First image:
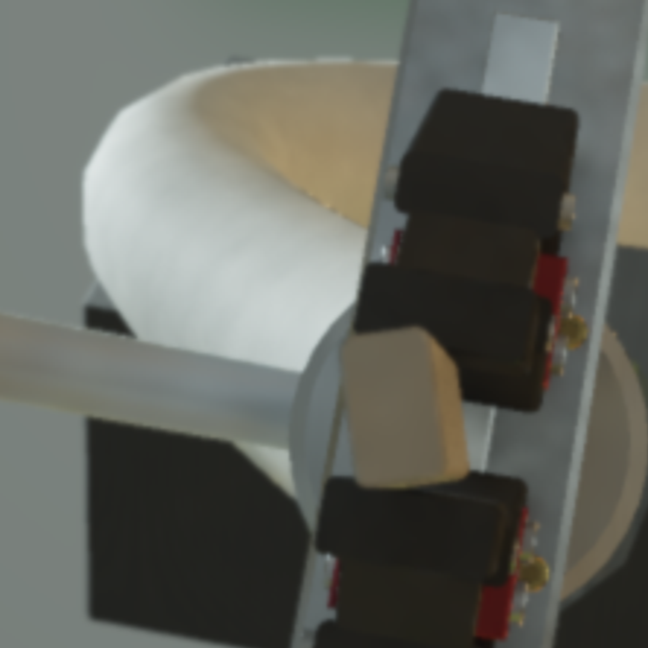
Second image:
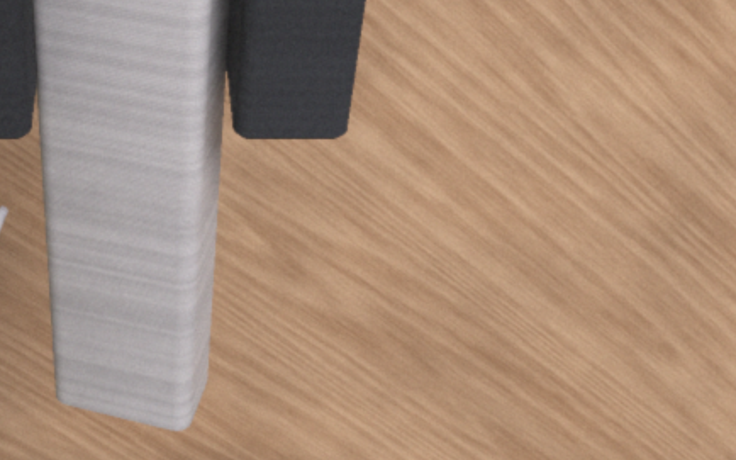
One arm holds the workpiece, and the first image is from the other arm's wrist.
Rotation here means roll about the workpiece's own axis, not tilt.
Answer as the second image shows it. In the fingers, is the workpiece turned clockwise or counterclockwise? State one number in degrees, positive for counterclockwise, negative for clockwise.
-18
